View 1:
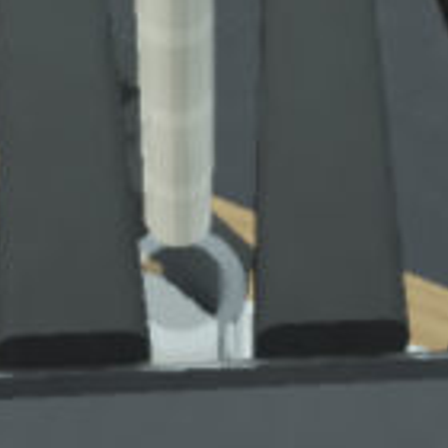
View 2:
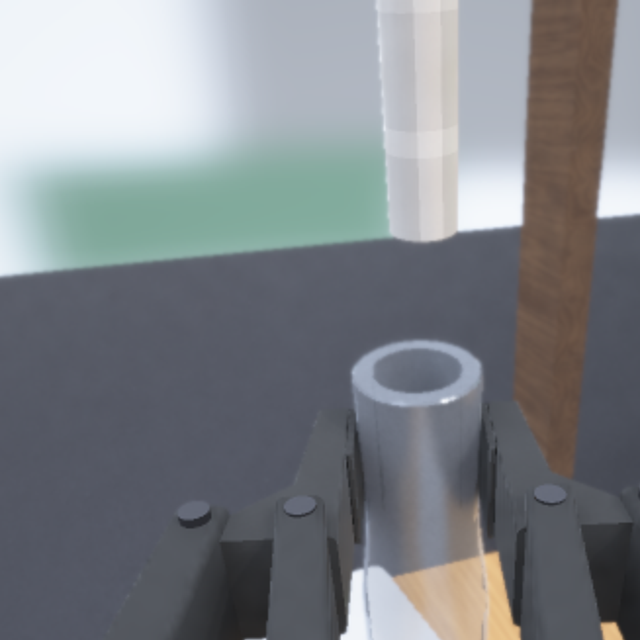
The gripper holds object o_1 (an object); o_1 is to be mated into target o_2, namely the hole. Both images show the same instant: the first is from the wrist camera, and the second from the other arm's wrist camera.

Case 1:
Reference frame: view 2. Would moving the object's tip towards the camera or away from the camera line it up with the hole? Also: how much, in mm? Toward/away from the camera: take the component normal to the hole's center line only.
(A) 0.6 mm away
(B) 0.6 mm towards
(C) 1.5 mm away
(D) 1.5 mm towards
D
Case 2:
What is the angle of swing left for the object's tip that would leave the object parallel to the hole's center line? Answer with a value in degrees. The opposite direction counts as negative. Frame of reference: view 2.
0.0
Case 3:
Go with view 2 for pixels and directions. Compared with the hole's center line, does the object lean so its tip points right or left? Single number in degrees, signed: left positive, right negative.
0.0
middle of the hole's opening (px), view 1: x=180, y=285
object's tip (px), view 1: x=178, y=215
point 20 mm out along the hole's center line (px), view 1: x=179, y=216
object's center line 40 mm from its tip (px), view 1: x=175, y=46
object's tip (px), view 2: x=423, y=229
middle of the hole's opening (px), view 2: x=417, y=369
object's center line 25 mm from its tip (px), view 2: x=418, y=43
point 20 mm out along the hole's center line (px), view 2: x=412, y=257
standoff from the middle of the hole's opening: 23.8 mm
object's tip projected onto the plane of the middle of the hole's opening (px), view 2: x=427, y=365
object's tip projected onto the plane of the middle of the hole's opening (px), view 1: x=180, y=299
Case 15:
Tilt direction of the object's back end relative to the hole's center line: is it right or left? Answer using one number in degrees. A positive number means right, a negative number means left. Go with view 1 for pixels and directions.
0.0
